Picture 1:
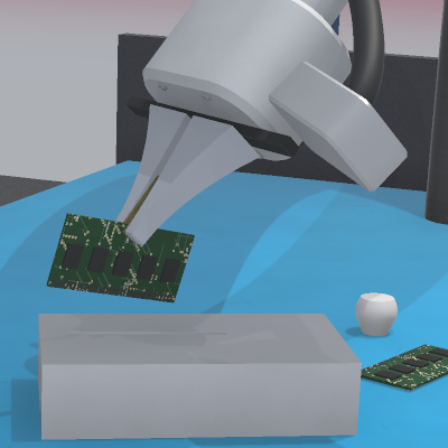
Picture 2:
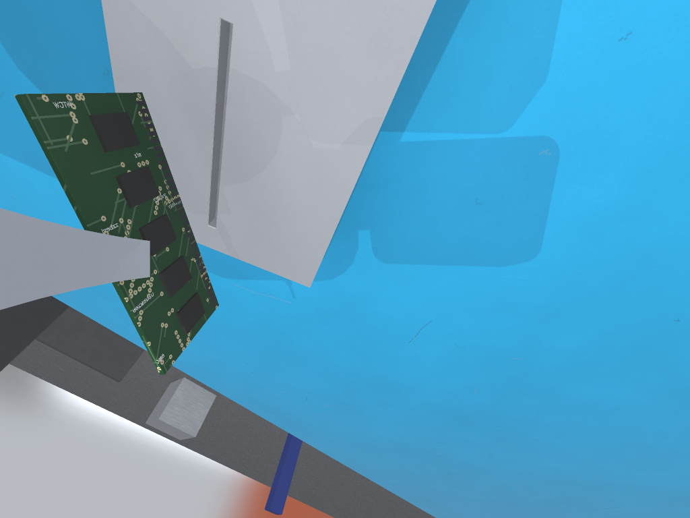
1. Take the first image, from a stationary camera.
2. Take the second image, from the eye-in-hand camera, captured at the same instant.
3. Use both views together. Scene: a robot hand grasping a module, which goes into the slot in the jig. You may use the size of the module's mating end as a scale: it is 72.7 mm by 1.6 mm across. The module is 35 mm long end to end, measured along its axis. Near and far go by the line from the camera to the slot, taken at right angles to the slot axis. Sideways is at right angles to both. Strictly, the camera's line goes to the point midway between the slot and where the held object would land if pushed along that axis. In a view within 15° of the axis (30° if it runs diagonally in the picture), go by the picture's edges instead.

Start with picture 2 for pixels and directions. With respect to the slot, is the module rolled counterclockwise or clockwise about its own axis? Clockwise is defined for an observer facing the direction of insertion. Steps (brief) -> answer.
Across its leading end, its midline runs from [142, 98] to [216, 301]
Matched to the slot, that would run from [202, 108] to [171, 293]
So it's rolled about 29° counterclockwise
=> Counterclockwise
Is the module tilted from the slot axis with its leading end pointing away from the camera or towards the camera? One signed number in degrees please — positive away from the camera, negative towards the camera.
13
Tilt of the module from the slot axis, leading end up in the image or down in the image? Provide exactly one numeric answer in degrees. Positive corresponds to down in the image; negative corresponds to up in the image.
8
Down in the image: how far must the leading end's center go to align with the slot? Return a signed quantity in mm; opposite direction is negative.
-8.1
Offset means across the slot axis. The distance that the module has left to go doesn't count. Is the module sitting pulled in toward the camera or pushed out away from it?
Pushed out away from the camera, 14.8 mm.
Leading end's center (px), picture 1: [112, 294]
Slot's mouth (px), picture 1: [147, 333]
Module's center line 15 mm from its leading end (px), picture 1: [121, 264]
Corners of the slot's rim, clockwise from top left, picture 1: [68, 332], [225, 332], [226, 334], [68, 334]
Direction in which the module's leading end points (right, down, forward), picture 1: [-0.31, 0.92, 0.23]
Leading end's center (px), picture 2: [184, 214]
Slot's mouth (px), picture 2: [217, 148]
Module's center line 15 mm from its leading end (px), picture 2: [156, 232]
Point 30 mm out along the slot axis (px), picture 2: [163, 193]
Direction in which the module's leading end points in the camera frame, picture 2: [0.12, -0.46, 0.88]
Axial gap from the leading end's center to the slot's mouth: 18.5 mm
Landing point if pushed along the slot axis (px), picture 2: [212, 187]
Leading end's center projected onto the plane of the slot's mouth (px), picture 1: [111, 332]
